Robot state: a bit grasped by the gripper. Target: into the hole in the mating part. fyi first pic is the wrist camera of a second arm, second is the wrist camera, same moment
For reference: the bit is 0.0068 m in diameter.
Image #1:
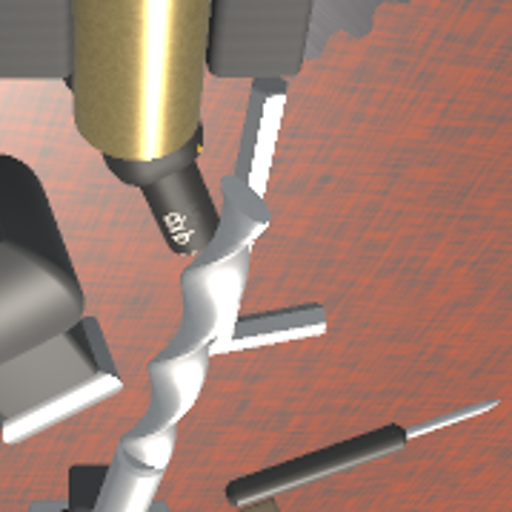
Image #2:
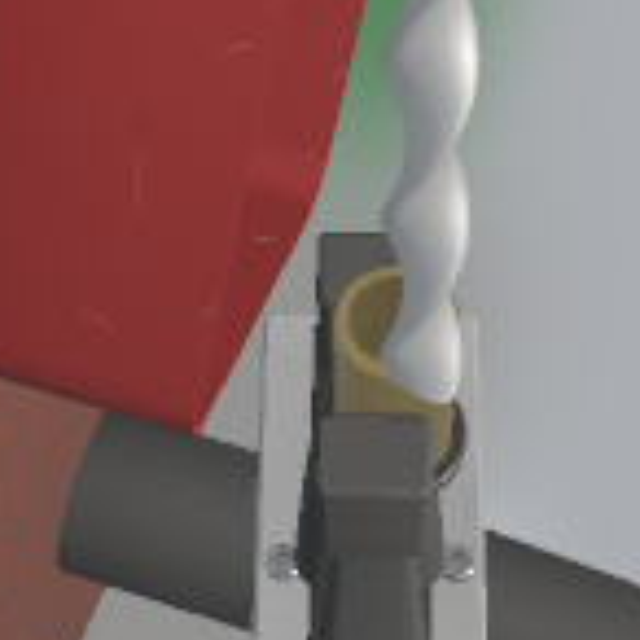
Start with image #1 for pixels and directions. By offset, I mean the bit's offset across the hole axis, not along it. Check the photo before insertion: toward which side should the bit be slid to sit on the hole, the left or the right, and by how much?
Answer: The left, 10.8 mm

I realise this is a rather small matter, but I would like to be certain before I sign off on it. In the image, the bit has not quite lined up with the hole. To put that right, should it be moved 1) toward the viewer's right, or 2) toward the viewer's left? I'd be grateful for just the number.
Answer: 2

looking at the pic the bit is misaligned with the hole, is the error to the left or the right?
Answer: to the right

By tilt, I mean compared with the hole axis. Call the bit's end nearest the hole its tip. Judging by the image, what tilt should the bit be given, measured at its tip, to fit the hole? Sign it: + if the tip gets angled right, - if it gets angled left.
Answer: -9.5°

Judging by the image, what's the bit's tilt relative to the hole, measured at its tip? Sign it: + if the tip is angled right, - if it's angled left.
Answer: 9.5°
